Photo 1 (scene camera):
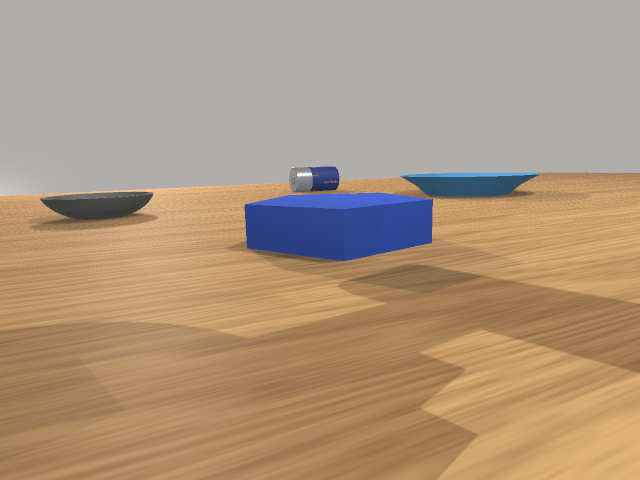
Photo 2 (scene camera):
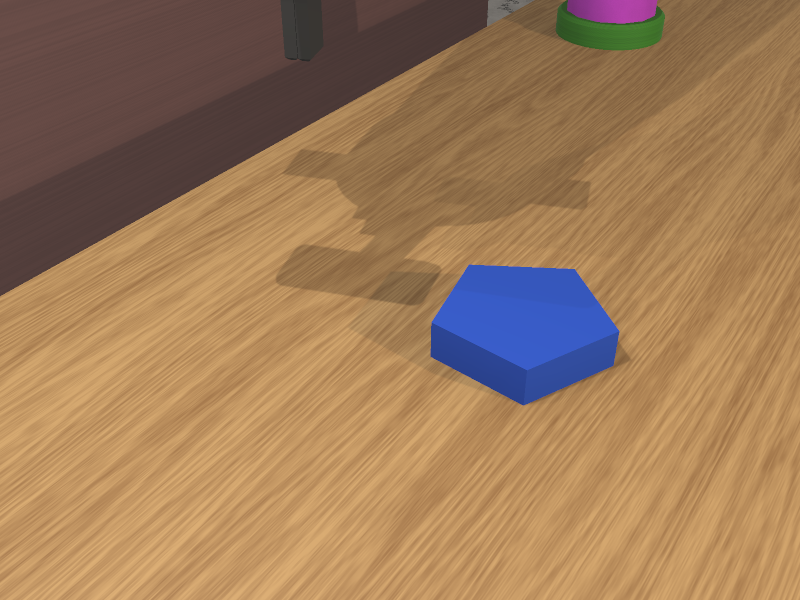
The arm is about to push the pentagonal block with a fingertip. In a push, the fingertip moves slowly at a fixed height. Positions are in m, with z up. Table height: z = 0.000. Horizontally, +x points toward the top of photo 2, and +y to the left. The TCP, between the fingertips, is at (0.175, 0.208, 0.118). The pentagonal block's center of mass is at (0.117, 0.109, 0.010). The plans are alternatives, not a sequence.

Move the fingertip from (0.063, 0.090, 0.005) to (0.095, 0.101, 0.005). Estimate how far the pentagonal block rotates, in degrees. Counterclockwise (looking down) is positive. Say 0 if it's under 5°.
0

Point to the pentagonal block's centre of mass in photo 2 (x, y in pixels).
(522, 326)

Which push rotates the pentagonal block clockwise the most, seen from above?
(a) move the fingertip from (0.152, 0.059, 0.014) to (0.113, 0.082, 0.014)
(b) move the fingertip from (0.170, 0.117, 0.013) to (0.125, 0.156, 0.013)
(a)
